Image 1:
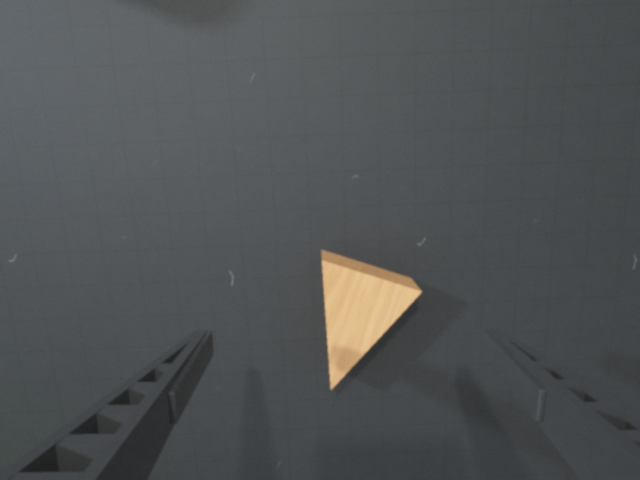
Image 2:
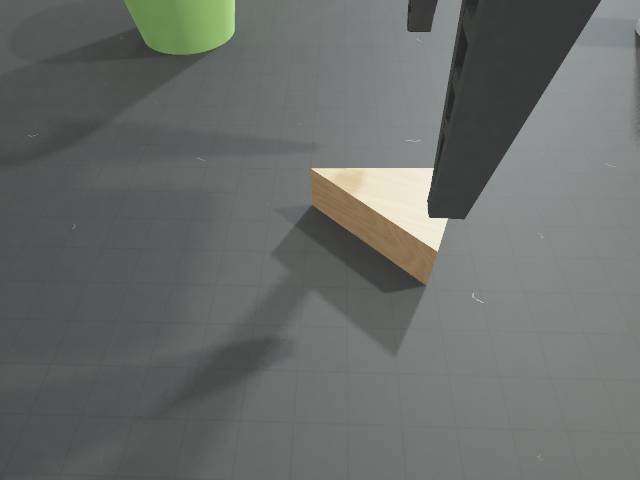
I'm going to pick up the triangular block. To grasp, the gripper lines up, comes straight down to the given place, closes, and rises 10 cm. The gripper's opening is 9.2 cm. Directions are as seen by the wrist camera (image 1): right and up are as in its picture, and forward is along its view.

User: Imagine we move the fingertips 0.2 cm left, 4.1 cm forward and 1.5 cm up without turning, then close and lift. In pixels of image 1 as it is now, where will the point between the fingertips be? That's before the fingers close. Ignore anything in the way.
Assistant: (337, 284)

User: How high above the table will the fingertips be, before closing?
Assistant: 1.2 cm

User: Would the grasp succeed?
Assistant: Yes

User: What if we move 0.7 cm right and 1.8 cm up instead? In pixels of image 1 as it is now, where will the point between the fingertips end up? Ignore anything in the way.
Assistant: (366, 290)

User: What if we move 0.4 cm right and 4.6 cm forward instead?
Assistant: (348, 316)

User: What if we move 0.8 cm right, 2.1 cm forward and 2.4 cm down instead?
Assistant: (363, 388)
